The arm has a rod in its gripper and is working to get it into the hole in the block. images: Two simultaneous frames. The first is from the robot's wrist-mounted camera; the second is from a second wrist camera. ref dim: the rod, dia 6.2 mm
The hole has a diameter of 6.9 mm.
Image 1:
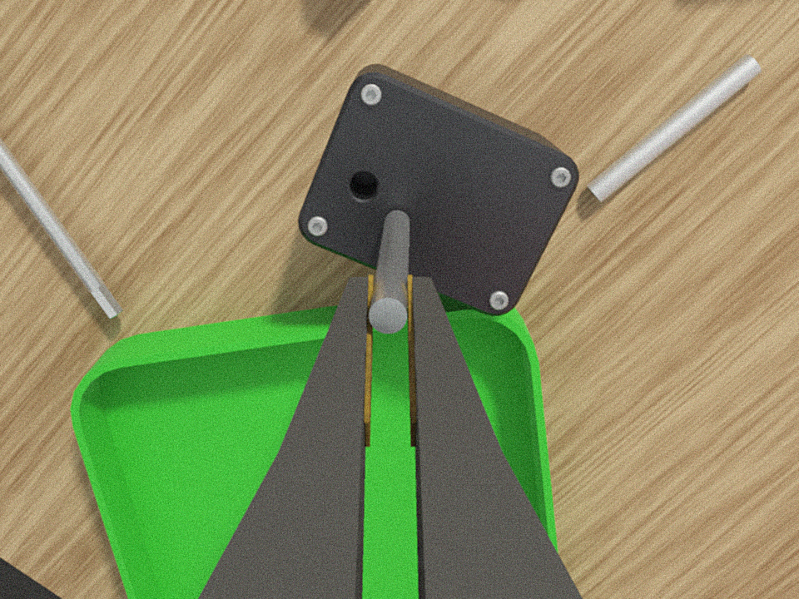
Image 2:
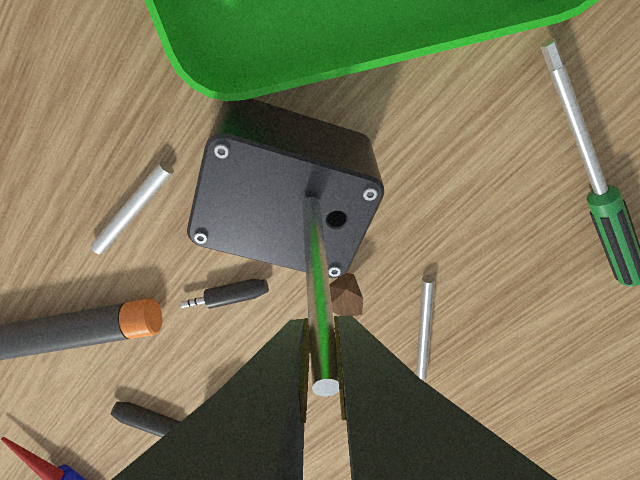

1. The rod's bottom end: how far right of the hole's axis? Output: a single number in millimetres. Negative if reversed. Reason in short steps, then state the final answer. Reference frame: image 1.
Leading end at [397, 222], hole at [363, 186]
Gap along the axis ≈ 2.4 mm
Pushed straight in, it lands at [397, 220]
Its miss has a component of 33.6 px right
Scale that way ≈ 3.99 px/mm
Offset = 33.6 / 3.99 = 8.4 mm
=> 8.4
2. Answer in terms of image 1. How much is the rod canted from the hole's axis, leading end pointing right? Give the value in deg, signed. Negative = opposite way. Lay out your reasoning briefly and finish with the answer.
Leading end at [397, 222]
50 mm back along its center line: [391, 278]
If it were straight, that would be at [399, 286]
The difference has a component of 7.6 px left
At about 5.27 px/mm, that's 7.6 / 5.27 = 1.4 mm
Its back end leans asin(1.4 / 50) = 2° that way, so its leading end points right
=> 2
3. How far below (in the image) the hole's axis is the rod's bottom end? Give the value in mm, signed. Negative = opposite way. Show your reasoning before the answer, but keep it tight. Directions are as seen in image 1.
Leading end at [397, 222], hole at [363, 186]
Gap along the axis ≈ 2.4 mm
Pushed straight in, it lands at [397, 220]
Its miss has a component of 33.4 px down in the image
Scale that way ≈ 3.92 px/mm
Offset = 33.4 / 3.92 = 8.5 mm
=> 8.5
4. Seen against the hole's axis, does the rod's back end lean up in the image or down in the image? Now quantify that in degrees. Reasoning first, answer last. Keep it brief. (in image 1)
Leading end at [397, 222]
50 mm back along its center line: [391, 278]
If it were straight, that would be at [399, 286]
The difference has a component of 8.3 px up in the image
At about 5.0 px/mm, that's 8.3 / 5.0 = 1.7 mm
Its back end leans asin(1.7 / 50) = 2° that way, so its leading end points down in the image
=> Up, 2°
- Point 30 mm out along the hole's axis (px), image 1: [358, 215]
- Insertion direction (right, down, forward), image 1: [0.00, -0.33, 0.94]
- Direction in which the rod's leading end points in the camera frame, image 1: [0.03, -0.30, 0.95]
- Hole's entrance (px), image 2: [336, 220]
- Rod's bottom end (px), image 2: [311, 204]
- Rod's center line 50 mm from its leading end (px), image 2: [320, 312]
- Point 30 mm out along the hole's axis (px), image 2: [342, 274]
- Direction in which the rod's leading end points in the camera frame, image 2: [-0.05, -0.60, 0.80]
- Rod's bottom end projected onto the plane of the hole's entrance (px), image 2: [311, 201]
